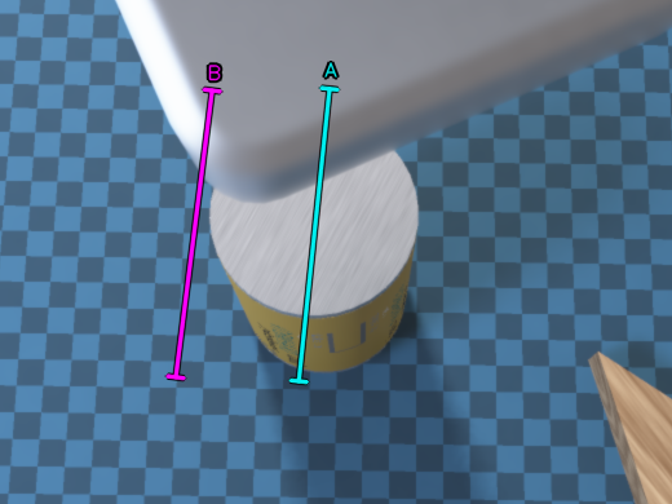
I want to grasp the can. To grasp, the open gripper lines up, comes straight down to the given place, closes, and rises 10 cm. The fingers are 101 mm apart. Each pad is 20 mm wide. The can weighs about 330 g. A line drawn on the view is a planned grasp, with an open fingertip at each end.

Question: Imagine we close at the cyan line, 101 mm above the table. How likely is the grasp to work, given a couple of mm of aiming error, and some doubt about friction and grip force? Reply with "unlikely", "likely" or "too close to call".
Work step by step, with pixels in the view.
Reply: Open fingertips: (298, 381) and (329, 88)
Way in: clear.
The fingers overlap it by 21 mm from their tips.
Width at the pads: 65 mm
Once gripped, the pads press on it head-on.
Weight: about 330 g
Center of mass: (320, 259), 0 mm horizontally from the middle of where it's gripped
The pads can hold that.
Answer: likely
